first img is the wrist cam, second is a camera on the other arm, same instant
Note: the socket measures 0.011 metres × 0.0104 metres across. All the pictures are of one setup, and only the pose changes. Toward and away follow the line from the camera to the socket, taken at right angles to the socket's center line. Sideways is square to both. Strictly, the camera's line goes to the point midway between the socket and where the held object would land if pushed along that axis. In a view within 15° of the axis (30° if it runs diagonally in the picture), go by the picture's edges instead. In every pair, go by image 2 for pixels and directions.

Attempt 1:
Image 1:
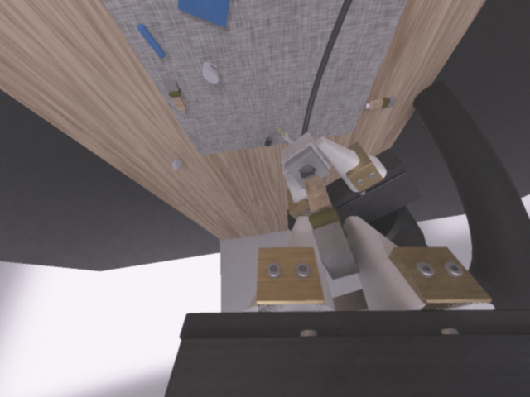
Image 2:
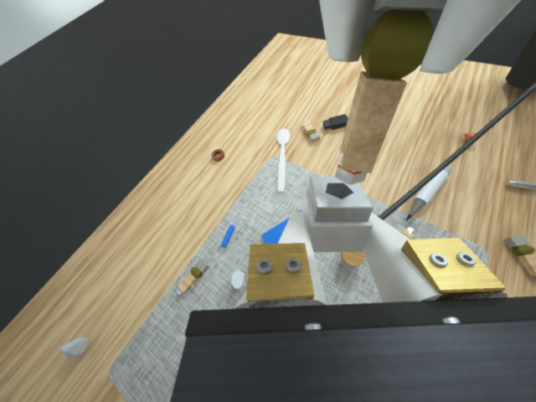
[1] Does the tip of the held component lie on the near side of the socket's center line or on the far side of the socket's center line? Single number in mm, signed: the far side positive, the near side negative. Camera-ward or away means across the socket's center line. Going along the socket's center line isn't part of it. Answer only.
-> -1.9
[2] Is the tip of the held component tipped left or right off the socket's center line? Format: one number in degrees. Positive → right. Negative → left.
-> -3
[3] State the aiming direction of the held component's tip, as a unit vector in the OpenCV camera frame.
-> [-0.05, 0.78, 0.62]

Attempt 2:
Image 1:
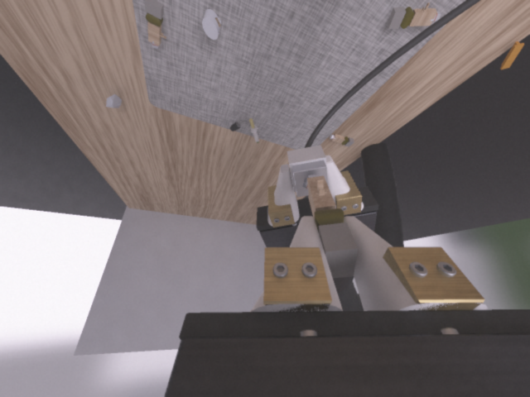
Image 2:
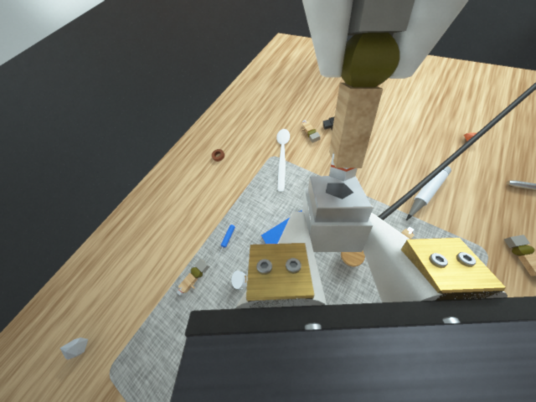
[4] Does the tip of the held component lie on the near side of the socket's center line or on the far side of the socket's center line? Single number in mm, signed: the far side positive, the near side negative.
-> +4.9
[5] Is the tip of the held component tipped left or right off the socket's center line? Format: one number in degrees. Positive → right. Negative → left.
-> +1
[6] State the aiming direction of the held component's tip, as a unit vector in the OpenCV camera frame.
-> [0.00, 0.82, 0.58]
